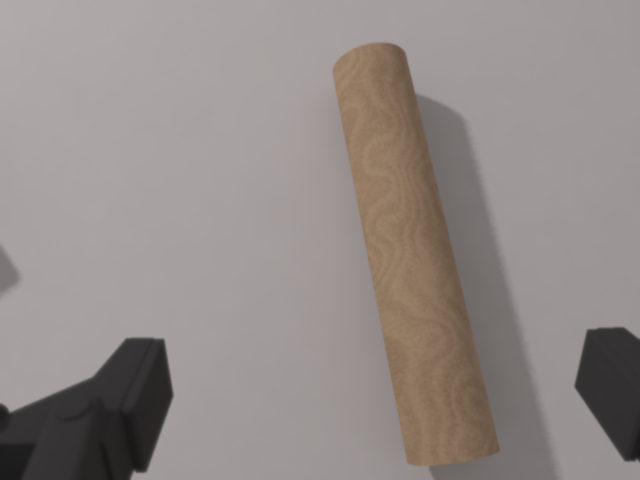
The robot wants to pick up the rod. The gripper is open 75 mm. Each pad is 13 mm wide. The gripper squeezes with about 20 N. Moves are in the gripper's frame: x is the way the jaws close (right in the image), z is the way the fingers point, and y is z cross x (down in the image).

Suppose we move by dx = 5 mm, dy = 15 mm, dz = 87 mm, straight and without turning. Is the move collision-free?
Yes
